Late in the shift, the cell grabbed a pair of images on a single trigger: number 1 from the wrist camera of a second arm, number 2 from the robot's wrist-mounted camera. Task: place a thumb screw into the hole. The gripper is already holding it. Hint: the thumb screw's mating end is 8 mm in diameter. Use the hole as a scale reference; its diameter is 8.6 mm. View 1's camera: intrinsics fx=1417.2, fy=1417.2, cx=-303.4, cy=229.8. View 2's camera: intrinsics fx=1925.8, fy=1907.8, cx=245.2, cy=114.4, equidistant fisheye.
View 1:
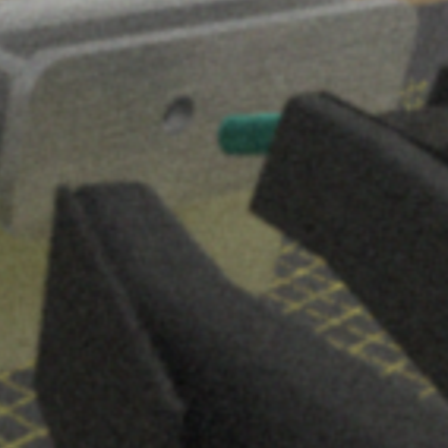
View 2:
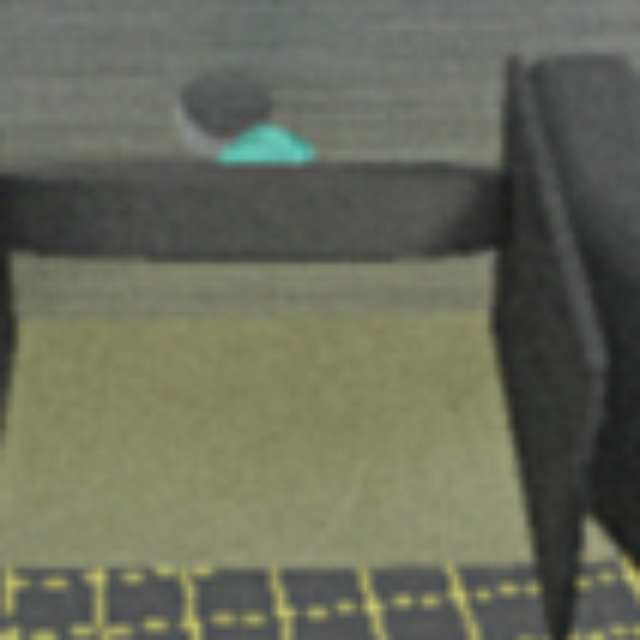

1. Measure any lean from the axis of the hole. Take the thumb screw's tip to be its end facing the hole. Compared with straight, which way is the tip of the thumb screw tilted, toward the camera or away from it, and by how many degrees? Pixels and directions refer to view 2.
Away from the camera, 21°
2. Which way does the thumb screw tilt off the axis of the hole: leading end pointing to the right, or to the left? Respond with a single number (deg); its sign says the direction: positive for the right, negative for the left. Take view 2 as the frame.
3
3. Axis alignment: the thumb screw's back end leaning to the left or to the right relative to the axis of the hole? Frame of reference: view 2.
left
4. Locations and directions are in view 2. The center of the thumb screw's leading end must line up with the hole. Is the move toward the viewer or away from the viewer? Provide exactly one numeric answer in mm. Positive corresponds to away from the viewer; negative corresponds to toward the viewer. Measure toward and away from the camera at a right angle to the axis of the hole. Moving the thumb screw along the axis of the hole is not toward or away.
-0.9
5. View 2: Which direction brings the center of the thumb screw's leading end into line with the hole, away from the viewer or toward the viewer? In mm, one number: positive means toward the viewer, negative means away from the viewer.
0.9
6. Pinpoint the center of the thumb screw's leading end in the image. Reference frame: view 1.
(230, 136)
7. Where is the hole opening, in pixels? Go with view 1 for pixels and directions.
(178, 116)
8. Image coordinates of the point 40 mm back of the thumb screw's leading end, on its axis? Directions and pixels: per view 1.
(424, 130)
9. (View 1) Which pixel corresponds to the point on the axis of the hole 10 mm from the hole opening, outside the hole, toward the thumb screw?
(218, 133)
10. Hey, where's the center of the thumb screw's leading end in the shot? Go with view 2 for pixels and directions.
(271, 173)
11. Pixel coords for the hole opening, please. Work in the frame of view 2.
(224, 115)
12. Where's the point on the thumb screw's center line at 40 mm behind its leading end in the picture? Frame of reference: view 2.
(247, 213)
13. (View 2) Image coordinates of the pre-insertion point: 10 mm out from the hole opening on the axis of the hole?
(218, 162)
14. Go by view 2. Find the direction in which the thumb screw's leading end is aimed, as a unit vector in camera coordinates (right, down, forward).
[0.05, -0.03, 1.00]
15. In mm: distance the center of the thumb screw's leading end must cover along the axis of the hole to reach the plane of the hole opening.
9.4 mm
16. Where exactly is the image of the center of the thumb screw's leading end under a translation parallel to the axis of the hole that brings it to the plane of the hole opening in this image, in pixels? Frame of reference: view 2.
(273, 129)
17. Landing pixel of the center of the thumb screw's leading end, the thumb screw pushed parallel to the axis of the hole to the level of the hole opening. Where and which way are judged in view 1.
(192, 120)
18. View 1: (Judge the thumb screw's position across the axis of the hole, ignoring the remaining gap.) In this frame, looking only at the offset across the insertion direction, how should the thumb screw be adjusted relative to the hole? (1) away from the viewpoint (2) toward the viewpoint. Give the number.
2
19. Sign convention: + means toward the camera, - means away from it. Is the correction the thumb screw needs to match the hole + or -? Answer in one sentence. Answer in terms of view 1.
The correction is +.
